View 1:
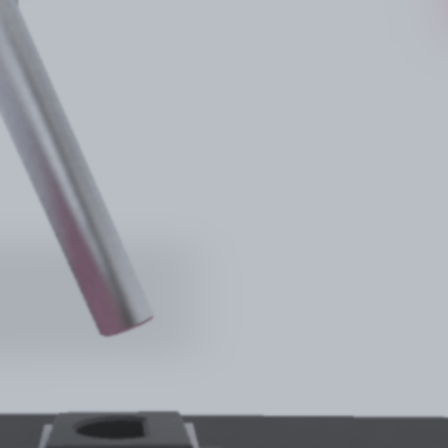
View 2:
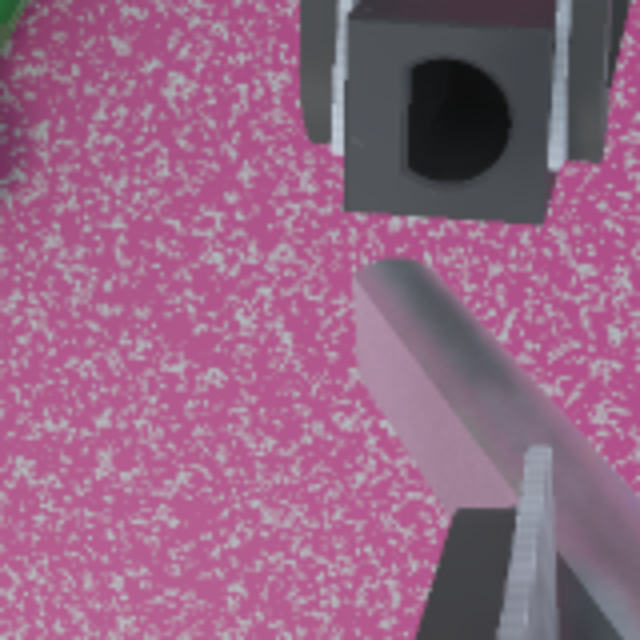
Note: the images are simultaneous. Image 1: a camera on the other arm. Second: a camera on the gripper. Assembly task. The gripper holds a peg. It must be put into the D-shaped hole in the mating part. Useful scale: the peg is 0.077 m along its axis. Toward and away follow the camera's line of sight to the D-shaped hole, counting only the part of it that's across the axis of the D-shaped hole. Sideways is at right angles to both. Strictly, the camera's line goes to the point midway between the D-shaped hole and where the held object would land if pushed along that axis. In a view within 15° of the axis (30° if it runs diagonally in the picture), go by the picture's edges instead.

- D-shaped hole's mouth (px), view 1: [118, 426]
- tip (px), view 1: [133, 322]
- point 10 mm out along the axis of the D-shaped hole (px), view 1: [117, 361]
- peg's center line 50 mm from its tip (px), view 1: [10, 47]
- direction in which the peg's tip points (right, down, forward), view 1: [0.40, 0.91, 0.13]
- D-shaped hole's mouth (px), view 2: [445, 123]
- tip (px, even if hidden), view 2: [390, 317]
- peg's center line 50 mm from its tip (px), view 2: [561, 544]
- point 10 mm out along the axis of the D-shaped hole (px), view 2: [430, 152]
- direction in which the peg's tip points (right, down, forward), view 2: [-0.38, -0.21, 0.90]
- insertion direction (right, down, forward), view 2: [0.02, -0.27, 0.96]
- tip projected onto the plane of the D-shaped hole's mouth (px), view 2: [415, 264]
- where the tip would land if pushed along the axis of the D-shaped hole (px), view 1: [133, 404]
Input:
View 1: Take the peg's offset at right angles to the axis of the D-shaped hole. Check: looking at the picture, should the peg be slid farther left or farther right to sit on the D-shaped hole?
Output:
Farther left
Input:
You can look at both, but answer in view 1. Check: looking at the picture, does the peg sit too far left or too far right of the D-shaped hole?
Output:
Too far right
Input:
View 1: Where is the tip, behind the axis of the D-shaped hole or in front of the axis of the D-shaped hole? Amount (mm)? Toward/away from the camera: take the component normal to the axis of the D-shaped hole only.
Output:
behind, 15.3 mm
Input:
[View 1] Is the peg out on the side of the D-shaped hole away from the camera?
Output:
Yes
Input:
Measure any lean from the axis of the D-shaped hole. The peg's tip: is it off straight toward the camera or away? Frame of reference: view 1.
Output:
Away, by 5°.
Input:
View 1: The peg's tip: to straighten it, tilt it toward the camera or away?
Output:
Toward, by 5°.
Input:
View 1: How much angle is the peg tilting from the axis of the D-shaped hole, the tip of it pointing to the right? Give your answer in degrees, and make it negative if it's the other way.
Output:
23
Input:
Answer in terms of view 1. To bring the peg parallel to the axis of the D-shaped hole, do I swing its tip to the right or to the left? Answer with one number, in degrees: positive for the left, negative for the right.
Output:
23
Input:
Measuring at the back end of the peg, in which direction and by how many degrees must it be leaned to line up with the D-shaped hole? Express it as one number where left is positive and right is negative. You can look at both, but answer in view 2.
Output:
+20°
